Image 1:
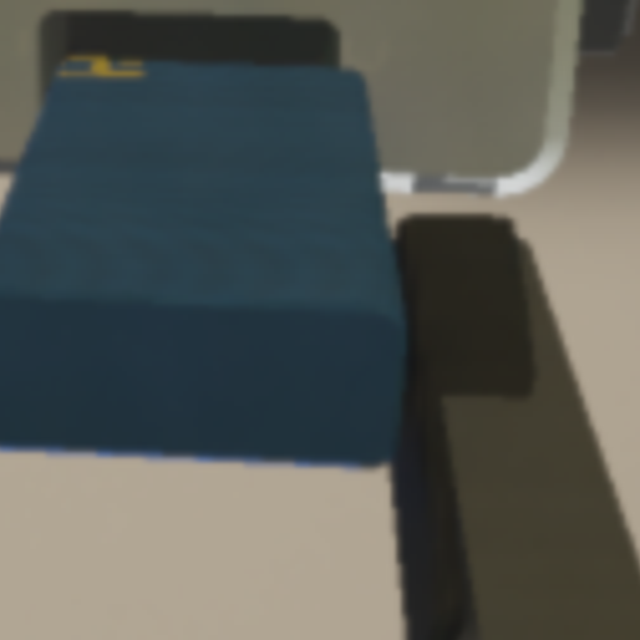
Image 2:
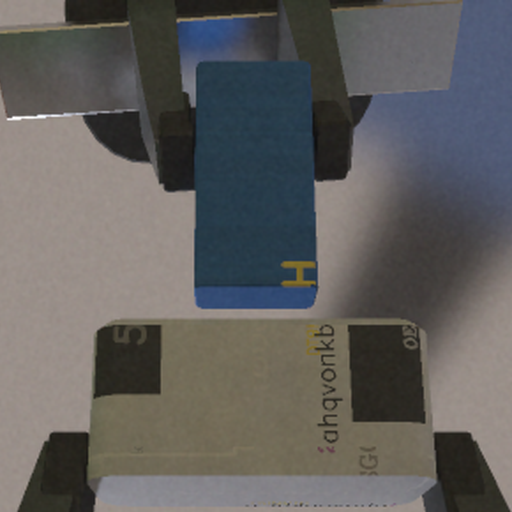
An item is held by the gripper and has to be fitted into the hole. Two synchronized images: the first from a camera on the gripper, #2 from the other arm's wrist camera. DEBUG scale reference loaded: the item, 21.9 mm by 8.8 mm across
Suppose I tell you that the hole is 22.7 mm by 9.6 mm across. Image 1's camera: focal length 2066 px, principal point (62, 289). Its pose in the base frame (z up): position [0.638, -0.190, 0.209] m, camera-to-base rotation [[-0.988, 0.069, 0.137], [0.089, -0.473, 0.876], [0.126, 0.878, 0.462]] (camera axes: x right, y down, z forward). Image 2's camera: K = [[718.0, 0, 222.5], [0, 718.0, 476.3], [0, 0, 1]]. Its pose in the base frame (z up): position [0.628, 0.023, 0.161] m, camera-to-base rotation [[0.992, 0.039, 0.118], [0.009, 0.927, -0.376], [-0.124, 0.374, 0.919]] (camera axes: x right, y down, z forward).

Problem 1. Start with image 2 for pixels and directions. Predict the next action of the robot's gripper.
Move the item 2.0 mm right and 0.6 mm to the near side. Then slide it straight in.
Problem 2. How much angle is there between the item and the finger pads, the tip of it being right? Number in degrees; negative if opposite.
-4.8
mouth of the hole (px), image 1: (187, 76)
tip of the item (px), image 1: (208, 122)
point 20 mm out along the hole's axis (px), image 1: (175, 151)
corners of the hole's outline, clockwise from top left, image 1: (37, 8), (342, 18), (335, 143), (36, 132)
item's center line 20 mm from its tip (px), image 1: (198, 210)
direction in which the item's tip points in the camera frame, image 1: [0.10, -0.34, 0.93]
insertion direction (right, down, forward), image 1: [0.10, -0.34, 0.93]
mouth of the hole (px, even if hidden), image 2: (267, 348)
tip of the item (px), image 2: (255, 298)
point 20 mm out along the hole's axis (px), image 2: (265, 246)
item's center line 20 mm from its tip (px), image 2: (254, 200)
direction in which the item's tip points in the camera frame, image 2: [0.00, 0.97, -0.24]
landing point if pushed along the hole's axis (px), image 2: (256, 350)
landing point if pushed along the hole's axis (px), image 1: (212, 86)
